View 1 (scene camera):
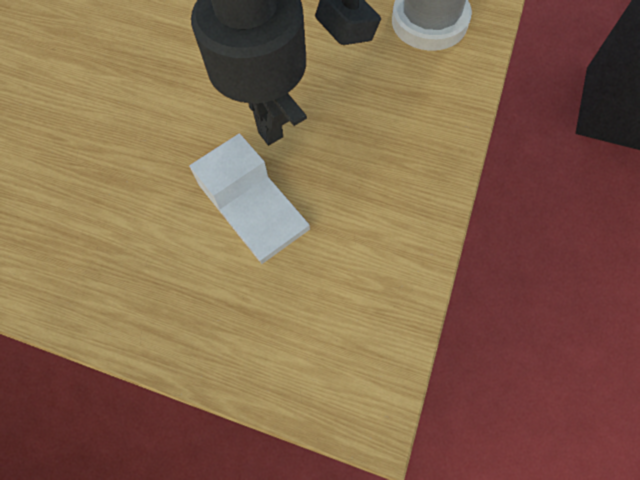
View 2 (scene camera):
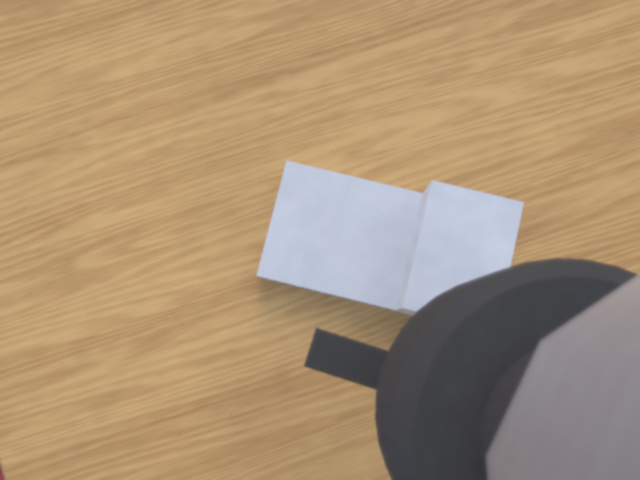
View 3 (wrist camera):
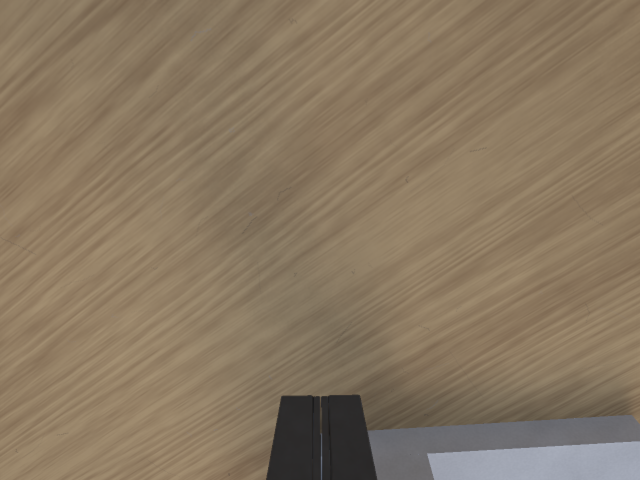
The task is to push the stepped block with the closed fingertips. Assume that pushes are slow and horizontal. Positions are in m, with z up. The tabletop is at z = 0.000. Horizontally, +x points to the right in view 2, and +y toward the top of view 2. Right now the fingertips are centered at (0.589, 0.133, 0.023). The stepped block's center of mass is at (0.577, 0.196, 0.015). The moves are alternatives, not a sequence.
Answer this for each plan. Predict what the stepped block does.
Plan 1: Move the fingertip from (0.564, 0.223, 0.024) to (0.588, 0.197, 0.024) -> It slides, and turns clockwise by about 20° (seen from above).
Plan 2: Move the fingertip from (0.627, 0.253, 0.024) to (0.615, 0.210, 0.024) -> It slides, and turns clockwise by about 10° (seen from above).
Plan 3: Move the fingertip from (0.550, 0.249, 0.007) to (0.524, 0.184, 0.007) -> It slides, and turns counterclockwise by about 50° (seen from above).
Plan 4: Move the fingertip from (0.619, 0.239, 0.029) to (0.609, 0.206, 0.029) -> It slides, and turns clockwise by about 15° (seen from above).
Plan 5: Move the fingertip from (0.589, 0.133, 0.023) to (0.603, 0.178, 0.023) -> It slides, and turns counterclockwise by about 20° (seen from above).
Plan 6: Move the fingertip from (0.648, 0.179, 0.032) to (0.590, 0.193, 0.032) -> It slides along with almost no turn.
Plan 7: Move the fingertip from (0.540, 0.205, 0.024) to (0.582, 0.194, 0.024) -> It slides along with almost no turn.
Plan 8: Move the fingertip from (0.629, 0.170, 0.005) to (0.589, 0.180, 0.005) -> It slides, and turns clockwise by about 10° (seen from above).
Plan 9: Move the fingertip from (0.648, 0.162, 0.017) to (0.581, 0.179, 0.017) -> It slides, and turns clockwise by about 15° (seen from above).
